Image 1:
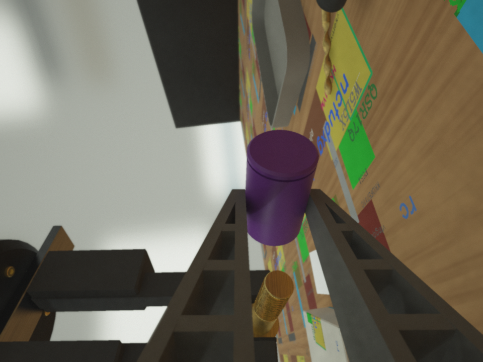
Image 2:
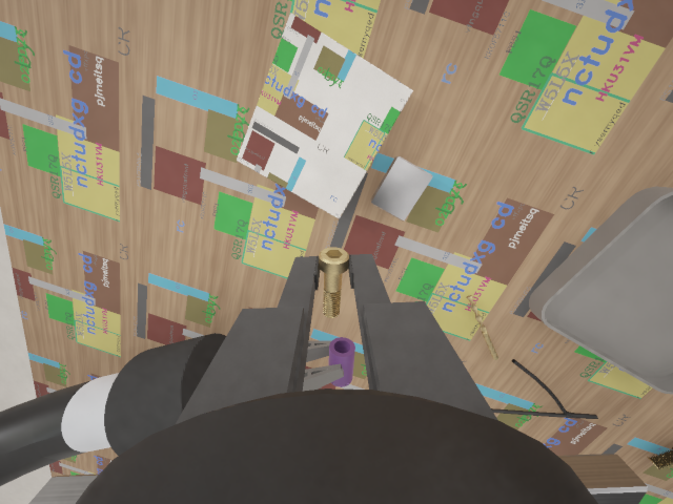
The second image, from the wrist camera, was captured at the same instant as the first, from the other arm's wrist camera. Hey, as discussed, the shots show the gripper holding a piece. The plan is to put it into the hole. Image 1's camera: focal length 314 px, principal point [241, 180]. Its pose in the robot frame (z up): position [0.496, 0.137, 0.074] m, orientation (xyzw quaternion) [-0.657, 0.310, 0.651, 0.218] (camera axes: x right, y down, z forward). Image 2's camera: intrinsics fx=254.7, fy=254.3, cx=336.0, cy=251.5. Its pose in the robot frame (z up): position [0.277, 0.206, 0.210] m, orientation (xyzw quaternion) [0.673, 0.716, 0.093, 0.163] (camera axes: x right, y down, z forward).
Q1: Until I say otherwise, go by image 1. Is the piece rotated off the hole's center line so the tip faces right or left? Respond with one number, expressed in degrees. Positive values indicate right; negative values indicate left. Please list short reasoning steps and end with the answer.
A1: Tip at [279, 283]
30 mm back along its center line: [264, 313]
If it were straight, that would be at [272, 314]
The difference has a component of 8.2 px left
At about 2.25 px/mm, that's 8.2 / 2.25 = 3.6 mm
Its tail end leans asin(3.6 / 30) = 7° that way, so its tip points right
Answer: 7

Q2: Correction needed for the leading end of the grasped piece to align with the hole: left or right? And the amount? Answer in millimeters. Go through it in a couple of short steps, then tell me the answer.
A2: Tip at [279, 283], hole at [272, 221]
Gap along the axis ≈ 27.3 mm
Pushed straight in, it lands at [288, 244]
Its miss has a component of 19.6 px right
Scale that way ≈ 3.07 px/mm
Offset = 19.6 / 3.07 = 6.4 mm
Answer: left, 6.4 mm

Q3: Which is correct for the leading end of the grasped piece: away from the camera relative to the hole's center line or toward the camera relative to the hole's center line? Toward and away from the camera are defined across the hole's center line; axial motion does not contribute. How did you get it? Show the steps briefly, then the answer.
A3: Image 1: tip at [279, 283], hole at [272, 221]
Image 2: tip at [331, 312], hole at [342, 346]
Let g be the gap along the axis, d the offset away from image 1's camera, and s the offset to the right in image 1
s ≈ 6.4 mm
In image 1 it looks 22.8 mm out along the axis: 0.61 g - 0.79 d + 0.04 s = 22.8
In image 2 it looks 22.0 mm out along the axis: 0.71 g + 0.22 d + 0.67 s = 22.0
Solving: g = 27.3 mm, d = -7.5 mm
Answer: toward
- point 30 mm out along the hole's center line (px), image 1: [265, 266]
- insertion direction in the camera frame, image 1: [0.02, -0.70, -0.72]
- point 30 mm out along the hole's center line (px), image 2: [344, 313]
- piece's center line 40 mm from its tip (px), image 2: [333, 266]
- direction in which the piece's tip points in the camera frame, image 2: [-0.04, 0.85, 0.52]
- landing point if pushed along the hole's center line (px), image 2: [330, 341]

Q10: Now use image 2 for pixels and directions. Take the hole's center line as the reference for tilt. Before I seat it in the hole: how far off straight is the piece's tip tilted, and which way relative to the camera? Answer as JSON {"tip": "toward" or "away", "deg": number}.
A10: {"tip": "away", "deg": 7}

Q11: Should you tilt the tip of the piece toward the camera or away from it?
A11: toward
